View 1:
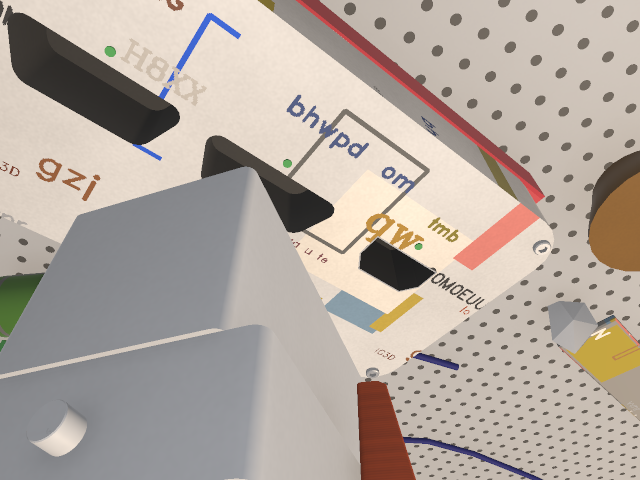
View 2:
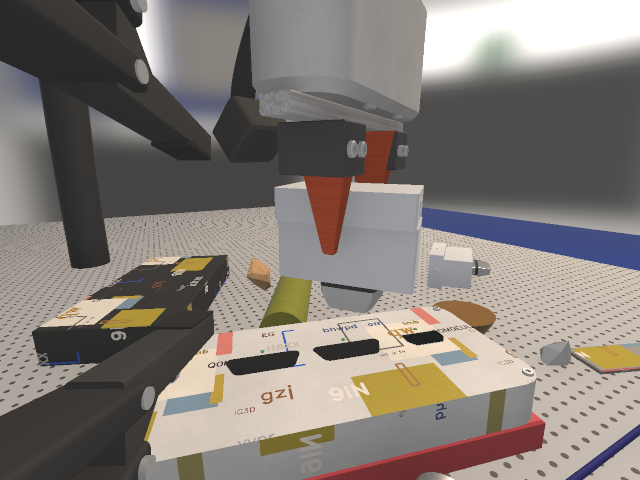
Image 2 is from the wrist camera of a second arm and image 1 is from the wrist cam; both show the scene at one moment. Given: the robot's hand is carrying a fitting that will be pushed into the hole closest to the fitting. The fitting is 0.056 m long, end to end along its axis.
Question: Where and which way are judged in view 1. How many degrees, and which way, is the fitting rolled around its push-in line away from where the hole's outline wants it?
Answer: 34° clockwise.
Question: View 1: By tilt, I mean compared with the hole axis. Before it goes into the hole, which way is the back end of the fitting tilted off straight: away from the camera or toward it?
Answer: The back end is tilted 3° away from the camera.
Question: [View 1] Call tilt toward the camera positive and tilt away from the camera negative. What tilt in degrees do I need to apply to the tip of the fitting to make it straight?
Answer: -3°
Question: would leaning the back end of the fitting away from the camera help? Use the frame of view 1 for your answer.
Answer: no
